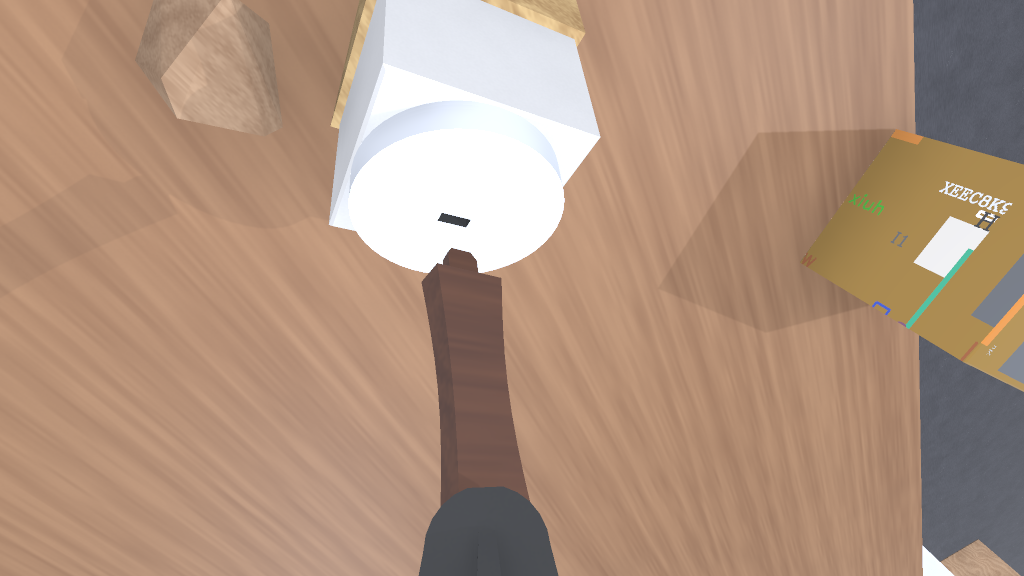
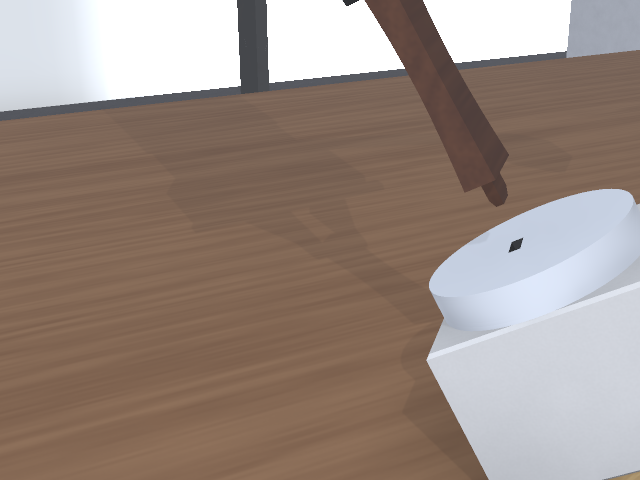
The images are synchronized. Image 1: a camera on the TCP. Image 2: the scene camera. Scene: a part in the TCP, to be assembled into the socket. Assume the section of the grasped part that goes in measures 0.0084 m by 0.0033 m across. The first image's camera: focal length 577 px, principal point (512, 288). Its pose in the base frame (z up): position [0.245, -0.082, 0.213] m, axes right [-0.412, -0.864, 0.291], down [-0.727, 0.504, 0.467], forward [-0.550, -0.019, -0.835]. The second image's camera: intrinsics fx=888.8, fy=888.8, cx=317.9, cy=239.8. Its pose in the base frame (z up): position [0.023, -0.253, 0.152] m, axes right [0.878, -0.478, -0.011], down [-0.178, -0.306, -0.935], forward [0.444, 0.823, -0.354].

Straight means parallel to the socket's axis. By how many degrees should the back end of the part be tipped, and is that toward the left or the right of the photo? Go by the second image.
2°, toward the right.
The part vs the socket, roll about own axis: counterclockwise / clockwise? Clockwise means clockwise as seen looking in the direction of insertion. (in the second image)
Clockwise
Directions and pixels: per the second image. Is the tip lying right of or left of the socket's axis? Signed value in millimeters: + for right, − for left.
1.8
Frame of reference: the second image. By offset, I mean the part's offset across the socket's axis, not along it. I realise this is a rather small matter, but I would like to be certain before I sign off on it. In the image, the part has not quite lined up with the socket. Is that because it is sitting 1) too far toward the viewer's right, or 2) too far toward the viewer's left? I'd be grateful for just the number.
1
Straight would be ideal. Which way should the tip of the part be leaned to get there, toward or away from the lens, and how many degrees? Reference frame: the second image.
Toward the lens, 3°
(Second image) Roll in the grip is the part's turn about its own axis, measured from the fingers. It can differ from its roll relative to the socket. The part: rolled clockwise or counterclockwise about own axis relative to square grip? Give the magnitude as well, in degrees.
Clockwise, 28°
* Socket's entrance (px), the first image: (454, 220)
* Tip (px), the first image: (459, 252)
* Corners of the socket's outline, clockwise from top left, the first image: (441, 212), (470, 219), (466, 227), (437, 220)
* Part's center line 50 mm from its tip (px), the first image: (478, 437)
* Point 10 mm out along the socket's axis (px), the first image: (455, 248)
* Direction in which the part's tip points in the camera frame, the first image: [-0.13, -0.84, 0.52]
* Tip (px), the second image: (502, 201)
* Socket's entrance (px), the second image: (515, 245)
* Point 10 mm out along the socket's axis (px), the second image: (500, 212)
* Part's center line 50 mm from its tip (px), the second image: (413, 34)
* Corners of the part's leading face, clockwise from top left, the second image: (500, 198), (508, 195), (503, 204), (496, 207)
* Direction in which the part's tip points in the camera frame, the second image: [0.50, 0.84, 0.21]
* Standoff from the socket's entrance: 12.8 mm
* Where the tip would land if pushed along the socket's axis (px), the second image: (522, 242)
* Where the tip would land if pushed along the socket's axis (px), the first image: (457, 216)
